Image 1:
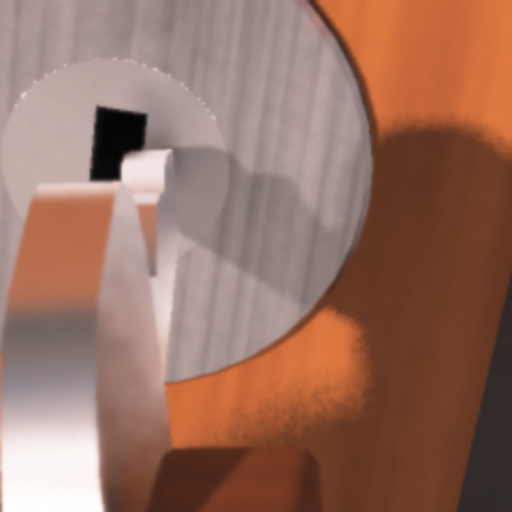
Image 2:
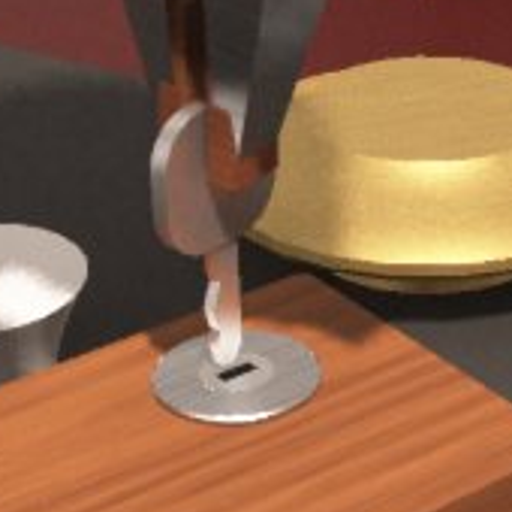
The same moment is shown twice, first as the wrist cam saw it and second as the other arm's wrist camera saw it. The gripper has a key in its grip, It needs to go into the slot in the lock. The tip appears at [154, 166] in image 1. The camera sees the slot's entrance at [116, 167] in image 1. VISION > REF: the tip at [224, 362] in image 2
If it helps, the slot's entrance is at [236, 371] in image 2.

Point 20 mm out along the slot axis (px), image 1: [86, 346]
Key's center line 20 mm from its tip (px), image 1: [130, 348]
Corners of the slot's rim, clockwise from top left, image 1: [96, 104], [148, 113], [135, 227], [85, 219]
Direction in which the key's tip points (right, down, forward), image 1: [-0.10, -0.60, 0.80]
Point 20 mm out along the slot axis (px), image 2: [231, 262]
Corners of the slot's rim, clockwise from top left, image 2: [214, 375], [248, 361], [258, 368], [224, 382]
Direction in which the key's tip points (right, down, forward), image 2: [0.00, 0.91, 0.41]
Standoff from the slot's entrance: 1.2 mm
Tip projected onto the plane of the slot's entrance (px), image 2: [225, 368]
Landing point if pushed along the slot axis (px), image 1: [155, 157]
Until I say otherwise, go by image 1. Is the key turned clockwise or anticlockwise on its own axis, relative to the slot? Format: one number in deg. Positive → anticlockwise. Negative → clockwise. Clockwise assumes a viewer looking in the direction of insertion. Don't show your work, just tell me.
+13
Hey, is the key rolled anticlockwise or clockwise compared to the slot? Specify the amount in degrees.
13 degrees anticlockwise
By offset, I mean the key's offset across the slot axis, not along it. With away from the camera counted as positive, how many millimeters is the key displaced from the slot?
-1.0 mm
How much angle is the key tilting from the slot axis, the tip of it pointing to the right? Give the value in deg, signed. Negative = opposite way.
0
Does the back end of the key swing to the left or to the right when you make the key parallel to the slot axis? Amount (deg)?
0 degrees
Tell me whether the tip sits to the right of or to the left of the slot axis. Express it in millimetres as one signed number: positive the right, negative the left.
+1.9
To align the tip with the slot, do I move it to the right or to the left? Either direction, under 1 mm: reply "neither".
Left
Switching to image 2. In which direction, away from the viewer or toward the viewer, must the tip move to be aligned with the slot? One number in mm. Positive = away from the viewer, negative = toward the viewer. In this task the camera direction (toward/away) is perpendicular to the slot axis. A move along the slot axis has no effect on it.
-1.2
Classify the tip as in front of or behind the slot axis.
Behind
